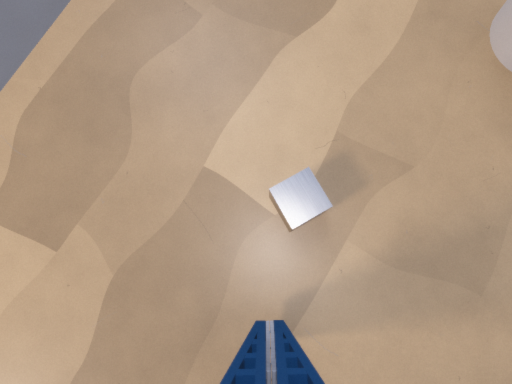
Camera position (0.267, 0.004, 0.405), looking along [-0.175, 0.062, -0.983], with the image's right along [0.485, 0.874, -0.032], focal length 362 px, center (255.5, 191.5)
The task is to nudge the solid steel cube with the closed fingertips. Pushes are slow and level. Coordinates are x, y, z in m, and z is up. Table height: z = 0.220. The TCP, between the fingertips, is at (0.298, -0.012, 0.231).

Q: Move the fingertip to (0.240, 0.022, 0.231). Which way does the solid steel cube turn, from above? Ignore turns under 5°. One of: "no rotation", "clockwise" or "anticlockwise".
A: clockwise
